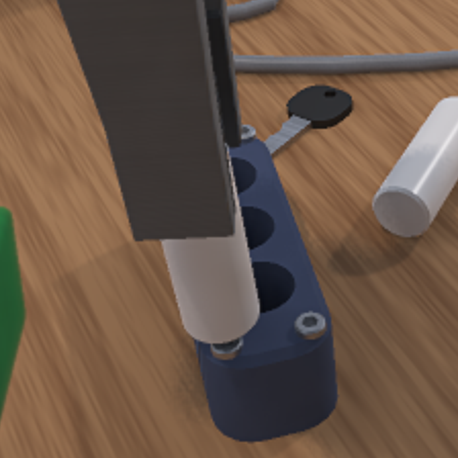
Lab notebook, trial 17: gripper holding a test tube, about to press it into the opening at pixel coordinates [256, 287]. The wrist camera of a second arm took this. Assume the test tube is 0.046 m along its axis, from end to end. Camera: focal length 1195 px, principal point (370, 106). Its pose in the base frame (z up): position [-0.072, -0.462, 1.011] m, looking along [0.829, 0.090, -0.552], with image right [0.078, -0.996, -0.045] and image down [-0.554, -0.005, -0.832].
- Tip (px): (221, 315)
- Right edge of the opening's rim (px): (294, 281)
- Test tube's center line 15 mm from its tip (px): (210, 267)
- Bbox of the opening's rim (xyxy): [218, 261, 295, 314]
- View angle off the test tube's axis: 42°
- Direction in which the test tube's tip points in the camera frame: [0.07, 0.77, 0.64]
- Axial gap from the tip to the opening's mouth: 4.5 mm
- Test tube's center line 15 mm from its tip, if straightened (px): (213, 262)
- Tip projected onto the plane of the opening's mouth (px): (224, 331)
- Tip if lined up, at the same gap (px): (254, 271)
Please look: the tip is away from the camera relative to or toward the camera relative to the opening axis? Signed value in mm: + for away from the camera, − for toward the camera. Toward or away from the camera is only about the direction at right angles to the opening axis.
-12.4
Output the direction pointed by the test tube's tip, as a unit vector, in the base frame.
[0.11, -0.02, -0.99]
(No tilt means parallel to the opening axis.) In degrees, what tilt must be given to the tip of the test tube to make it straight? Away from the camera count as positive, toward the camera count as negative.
-6°
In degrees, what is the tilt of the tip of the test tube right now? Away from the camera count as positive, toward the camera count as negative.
+6°
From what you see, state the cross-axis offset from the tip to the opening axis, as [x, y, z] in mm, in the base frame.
[14.1, -4.8, 0.0]
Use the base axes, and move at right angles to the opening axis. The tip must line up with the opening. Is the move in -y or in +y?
-y
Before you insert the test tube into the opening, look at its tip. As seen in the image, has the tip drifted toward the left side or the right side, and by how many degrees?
The right side, 3 degrees
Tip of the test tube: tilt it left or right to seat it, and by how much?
Left by 3°
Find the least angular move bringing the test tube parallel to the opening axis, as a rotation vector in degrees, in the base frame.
[1, 6, 0]
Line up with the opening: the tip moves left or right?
Right
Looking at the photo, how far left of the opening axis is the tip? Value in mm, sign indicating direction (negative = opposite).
8.3
